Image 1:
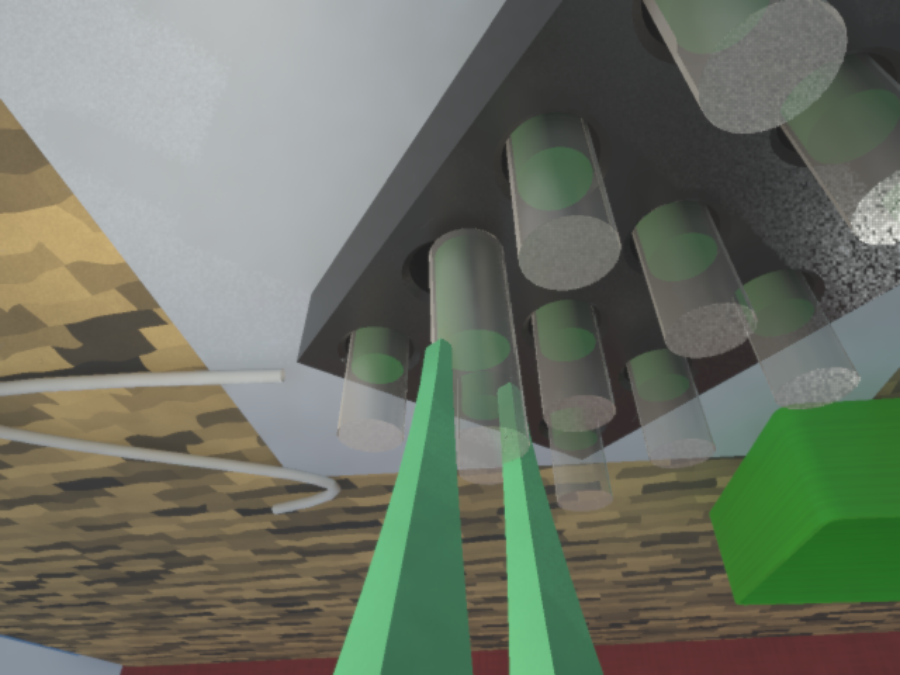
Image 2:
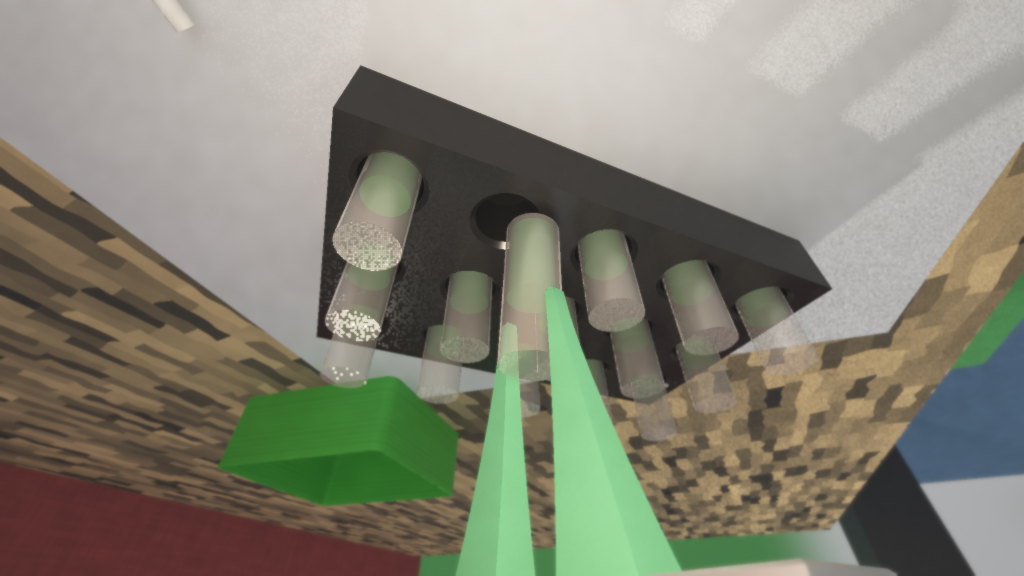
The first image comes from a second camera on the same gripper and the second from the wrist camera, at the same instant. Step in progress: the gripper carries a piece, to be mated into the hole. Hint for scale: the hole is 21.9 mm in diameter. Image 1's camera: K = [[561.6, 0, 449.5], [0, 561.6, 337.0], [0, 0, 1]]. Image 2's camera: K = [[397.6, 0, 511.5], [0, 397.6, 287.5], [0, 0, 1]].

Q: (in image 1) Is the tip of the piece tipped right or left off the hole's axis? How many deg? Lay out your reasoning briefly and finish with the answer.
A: Tip at [466, 253]
50 mm back along its center line: [480, 431]
If it were straight, that would be at [470, 426]
The difference has a component of 10.6 px right
At about 5.02 px/mm, that's 10.6 / 5.02 = 2.1 mm
Its back end leans asin(2.1 / 50) = 2° that way, so its tip points left
Answer: 2° left
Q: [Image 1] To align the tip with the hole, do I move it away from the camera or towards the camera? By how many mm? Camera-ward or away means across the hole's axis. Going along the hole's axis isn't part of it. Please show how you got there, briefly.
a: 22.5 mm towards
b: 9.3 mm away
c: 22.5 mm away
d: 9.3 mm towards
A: Image 1: tip at [466, 253], hole at [449, 275]
Image 2: tip at [532, 231], hole at [505, 223]
Let g be the gap along the axis, d the offset away from image 1's camera, and s the offset to the right in image 1
s ≈ 4.3 mm
In image 1 it looks -5.5 mm out along the axis: 0.7 g + 0.71 d - 0.01 s = -5.5
In image 2 it looks 10.0 mm across the axis (right is positive): -0.97 d + 0.23 s = 10.0
Solving: g = 1.6 mm, d = -9.3 mm
Answer: b
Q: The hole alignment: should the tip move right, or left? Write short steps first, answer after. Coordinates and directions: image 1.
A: Tip at [466, 253], hole at [449, 275]
Gap along the axis ≈ 1.6 mm
Pushed straight in, it lands at [466, 249]
Its miss has a component of 16.4 px right
Scale that way ≈ 3.82 px/mm
Offset = 16.4 / 3.82 = 4.3 mm
Answer: left
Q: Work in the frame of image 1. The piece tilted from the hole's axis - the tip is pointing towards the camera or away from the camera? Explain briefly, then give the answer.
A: Tip at [466, 253]
50 mm back along its center line: [480, 431]
If it were straight, that would be at [470, 426]
The difference has a component of 5.9 px away from the camera
At about 2.53 px/mm, that's 5.9 / 2.53 = 2.3 mm
Its back end leans asin(2.3 / 50) = 3° that way, so its tip points towards the camera
Answer: towards
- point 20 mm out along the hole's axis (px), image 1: [449, 332]
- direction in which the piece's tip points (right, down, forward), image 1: [-0.04, -0.80, 0.59]
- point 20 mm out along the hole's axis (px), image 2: [504, 262]
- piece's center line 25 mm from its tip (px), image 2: [532, 285]
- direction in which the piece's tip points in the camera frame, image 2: [0.04, -0.79, 0.61]
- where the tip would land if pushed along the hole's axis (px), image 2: [532, 228]
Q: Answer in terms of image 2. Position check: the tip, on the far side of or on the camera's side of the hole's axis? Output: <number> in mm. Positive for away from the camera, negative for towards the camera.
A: 2.6
